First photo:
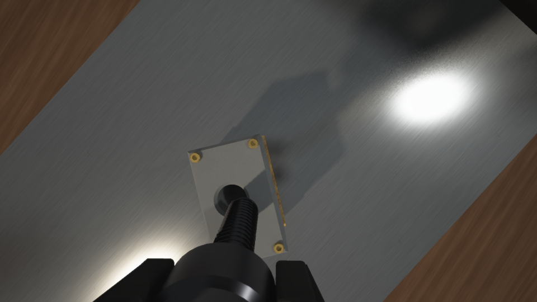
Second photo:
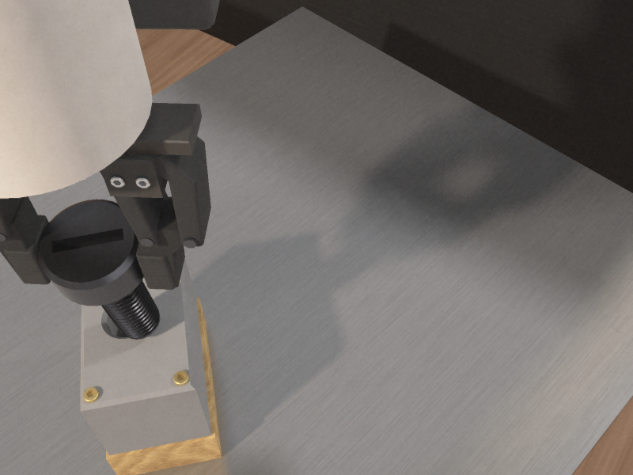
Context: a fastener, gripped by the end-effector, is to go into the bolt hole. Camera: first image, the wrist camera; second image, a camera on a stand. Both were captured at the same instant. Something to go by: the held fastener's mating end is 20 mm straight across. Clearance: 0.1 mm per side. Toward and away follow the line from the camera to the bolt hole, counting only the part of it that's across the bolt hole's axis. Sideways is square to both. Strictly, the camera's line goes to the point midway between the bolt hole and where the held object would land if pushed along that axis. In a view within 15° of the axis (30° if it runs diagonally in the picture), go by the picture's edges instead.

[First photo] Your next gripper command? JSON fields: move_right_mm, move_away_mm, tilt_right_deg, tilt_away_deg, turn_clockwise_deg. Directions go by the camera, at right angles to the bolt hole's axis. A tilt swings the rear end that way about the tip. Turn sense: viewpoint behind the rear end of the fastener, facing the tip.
{"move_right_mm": -10.3, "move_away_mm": -0.4, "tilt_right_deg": -5, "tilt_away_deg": -8, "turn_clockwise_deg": 0}
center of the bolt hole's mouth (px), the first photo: (231, 200)
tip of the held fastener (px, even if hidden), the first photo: (243, 211)
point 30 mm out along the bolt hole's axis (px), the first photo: (221, 214)
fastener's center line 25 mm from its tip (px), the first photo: (237, 233)
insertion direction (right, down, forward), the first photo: [0.00, 0.00, 1.00]
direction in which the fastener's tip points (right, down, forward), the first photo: [0.00, -0.17, 0.99]
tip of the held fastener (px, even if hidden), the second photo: (139, 320)
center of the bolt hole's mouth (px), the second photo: (126, 316)
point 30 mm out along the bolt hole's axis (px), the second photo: (111, 280)
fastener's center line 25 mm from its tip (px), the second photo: (125, 298)
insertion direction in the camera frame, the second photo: [0.02, 0.62, 0.78]
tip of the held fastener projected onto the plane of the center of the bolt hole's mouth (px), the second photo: (142, 327)
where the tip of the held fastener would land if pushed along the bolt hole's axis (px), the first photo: (244, 208)
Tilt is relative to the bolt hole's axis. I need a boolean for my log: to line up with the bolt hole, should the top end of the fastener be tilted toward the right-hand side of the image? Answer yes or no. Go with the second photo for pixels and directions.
yes
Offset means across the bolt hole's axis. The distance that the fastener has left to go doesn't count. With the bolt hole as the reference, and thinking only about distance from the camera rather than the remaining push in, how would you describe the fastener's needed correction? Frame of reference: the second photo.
Further from the camera
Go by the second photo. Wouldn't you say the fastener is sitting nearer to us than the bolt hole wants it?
Yes
